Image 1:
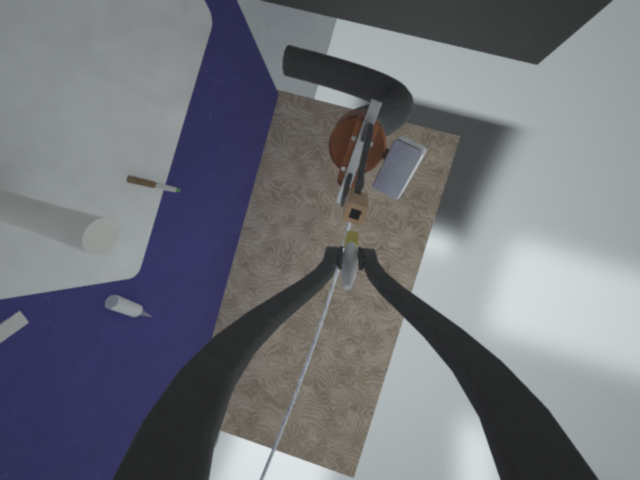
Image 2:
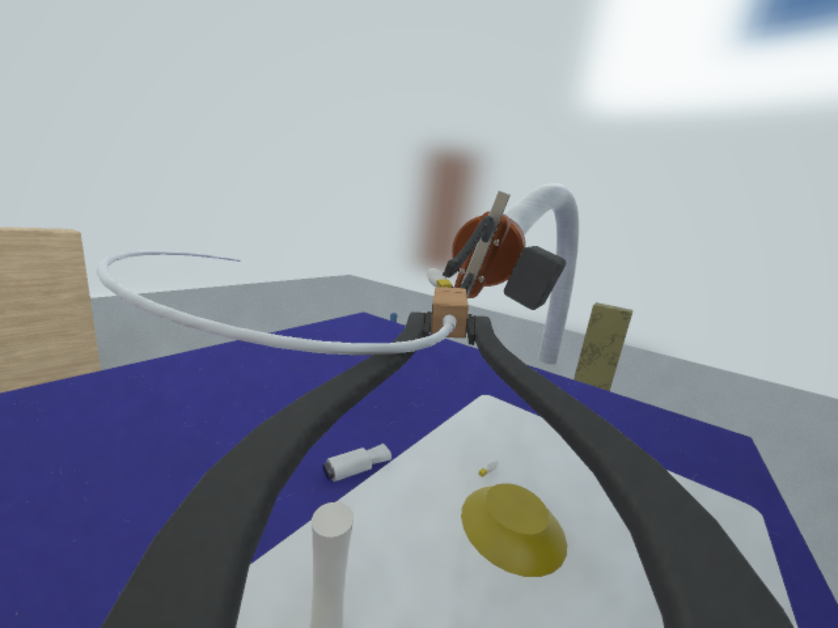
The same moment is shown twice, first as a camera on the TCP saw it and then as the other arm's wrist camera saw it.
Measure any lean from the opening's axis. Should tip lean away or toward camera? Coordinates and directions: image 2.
toward
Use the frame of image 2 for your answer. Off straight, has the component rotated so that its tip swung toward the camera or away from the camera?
Away from the camera
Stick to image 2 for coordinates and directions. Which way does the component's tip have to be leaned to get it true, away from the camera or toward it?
Toward
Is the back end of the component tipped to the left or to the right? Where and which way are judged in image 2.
left
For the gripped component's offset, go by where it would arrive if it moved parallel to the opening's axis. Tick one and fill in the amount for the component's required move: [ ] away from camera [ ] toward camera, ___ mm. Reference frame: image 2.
Toward camera, 0.9 mm
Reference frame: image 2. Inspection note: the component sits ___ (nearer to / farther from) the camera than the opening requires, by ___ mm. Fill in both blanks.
Farther from, 0.9 mm
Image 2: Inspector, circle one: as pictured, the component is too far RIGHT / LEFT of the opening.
Left
